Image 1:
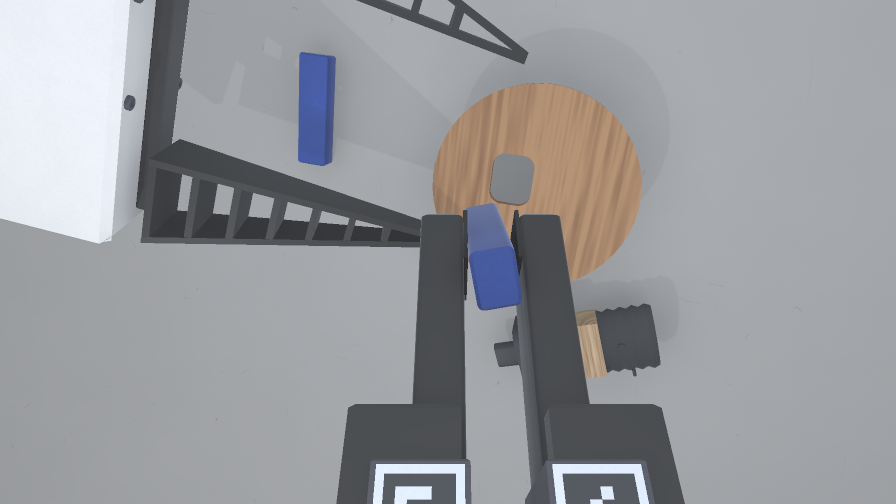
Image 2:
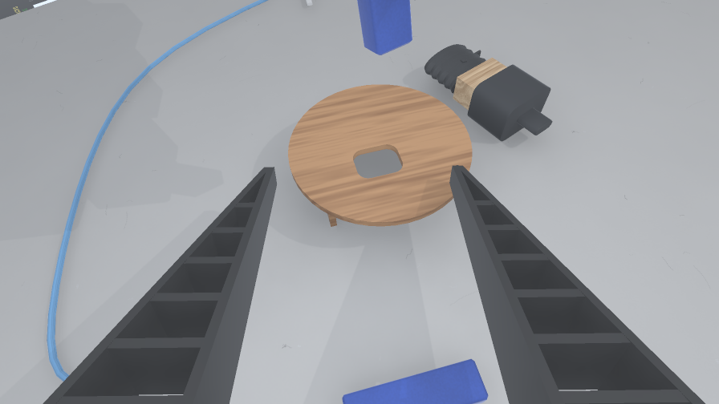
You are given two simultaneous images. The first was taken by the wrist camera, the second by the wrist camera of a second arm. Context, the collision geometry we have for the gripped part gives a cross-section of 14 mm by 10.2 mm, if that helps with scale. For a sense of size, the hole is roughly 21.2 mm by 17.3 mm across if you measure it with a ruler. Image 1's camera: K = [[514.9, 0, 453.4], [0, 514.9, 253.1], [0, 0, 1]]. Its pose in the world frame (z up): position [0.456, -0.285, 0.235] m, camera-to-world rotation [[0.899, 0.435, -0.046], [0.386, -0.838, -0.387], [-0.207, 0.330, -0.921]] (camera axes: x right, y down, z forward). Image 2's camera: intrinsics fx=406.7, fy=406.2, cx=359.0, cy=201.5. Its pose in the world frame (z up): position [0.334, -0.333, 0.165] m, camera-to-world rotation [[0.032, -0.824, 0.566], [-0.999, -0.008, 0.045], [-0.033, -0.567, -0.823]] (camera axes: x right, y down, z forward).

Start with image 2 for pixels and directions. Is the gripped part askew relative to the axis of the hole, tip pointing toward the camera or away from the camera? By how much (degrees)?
Toward, 10°
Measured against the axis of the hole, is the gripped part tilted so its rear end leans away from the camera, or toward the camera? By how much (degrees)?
Away, 10°
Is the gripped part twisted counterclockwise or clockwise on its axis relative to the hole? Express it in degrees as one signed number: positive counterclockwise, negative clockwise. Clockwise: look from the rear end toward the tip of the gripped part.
17
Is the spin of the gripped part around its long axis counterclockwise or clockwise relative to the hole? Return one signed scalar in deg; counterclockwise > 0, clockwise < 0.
17
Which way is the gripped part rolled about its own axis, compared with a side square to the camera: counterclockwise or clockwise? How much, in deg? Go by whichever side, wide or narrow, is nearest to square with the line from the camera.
Counterclockwise, 31°
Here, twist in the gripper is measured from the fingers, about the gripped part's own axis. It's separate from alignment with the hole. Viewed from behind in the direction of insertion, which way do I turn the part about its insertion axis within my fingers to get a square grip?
Clockwise
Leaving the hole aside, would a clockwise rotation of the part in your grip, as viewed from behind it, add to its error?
No
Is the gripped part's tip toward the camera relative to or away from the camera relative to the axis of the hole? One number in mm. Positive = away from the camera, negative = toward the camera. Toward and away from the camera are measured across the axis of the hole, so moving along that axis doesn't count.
-1.1
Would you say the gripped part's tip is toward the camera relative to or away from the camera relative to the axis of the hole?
Toward
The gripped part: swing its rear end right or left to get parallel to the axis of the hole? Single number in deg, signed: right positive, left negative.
8
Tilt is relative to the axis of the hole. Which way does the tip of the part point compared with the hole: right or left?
Right
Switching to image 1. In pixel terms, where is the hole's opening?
(511, 180)
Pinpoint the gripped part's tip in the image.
(483, 226)
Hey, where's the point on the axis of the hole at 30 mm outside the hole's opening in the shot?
(503, 196)
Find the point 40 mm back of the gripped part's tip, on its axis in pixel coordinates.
(493, 266)
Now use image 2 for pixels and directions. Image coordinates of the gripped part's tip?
(388, 45)
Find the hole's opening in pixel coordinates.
(377, 160)
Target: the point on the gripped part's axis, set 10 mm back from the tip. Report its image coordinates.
(385, 14)
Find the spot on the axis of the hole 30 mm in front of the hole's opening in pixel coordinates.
(378, 111)
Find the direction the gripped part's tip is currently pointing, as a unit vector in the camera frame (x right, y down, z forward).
[0.15, 0.69, 0.70]
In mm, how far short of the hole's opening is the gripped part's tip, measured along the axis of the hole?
60.4 mm
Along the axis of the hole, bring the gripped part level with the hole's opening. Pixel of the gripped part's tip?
(384, 162)
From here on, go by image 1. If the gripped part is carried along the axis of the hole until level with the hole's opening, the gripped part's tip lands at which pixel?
(505, 185)
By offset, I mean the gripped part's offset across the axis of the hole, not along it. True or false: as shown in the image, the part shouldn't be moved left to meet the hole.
True
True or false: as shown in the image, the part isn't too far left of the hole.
False
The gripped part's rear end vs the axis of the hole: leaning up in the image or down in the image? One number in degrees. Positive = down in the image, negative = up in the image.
-3
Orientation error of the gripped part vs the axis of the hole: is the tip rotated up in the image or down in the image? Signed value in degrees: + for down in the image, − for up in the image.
3
